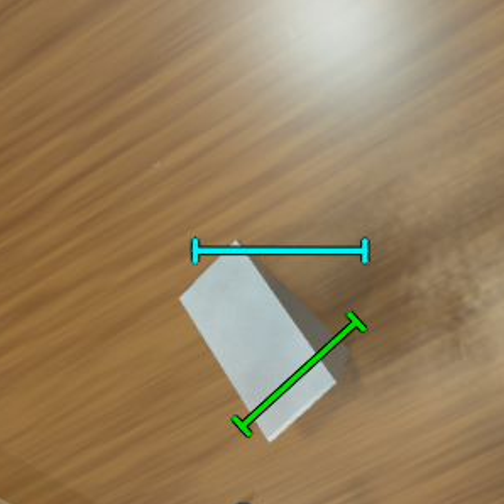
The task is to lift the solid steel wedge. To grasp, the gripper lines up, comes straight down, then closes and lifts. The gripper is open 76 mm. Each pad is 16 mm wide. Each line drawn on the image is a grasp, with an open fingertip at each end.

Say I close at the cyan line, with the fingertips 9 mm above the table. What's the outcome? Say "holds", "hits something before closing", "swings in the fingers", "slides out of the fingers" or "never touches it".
slides out of the fingers
